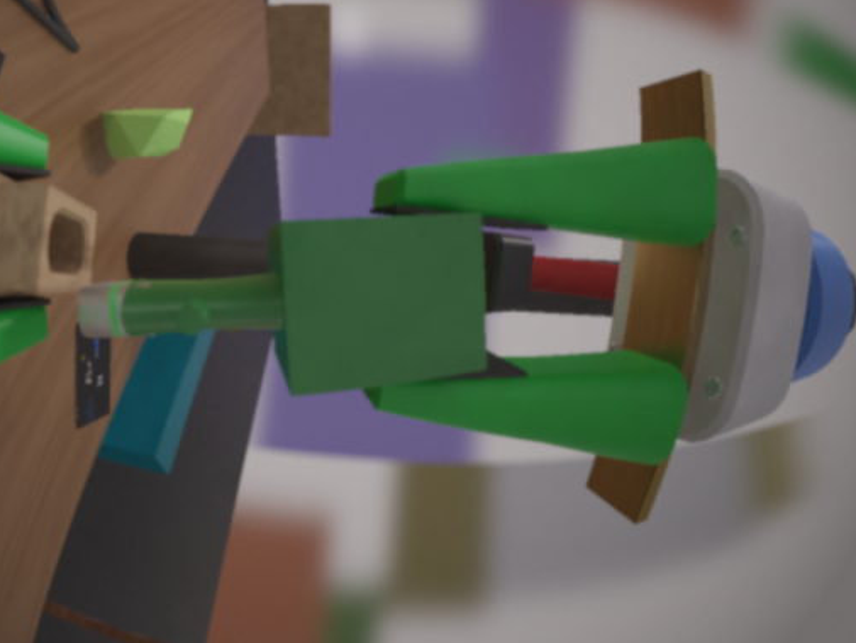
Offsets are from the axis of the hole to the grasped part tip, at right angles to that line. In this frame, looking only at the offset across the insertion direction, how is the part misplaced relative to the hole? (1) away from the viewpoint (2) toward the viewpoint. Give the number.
1

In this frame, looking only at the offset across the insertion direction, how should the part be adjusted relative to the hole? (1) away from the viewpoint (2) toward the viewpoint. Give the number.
2

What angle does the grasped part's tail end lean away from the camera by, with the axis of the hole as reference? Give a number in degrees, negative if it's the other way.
1

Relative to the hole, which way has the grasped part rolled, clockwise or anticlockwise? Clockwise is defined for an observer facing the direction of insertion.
Anticlockwise

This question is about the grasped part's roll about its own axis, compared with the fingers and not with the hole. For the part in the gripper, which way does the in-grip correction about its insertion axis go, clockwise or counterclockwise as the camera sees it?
counterclockwise

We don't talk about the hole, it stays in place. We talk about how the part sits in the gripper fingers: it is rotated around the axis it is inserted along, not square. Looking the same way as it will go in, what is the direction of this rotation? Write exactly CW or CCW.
CW

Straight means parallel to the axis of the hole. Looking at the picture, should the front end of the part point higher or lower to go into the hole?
higher

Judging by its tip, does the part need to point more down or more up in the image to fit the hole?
up

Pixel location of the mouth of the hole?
x=71, y=246

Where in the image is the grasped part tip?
x=92, y=308

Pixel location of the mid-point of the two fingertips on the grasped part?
x=373, y=287

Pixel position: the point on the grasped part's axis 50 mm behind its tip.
x=391, y=291

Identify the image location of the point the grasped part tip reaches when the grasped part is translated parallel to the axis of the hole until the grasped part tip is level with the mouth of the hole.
x=71, y=306

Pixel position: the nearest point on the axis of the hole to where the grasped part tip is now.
x=92, y=247
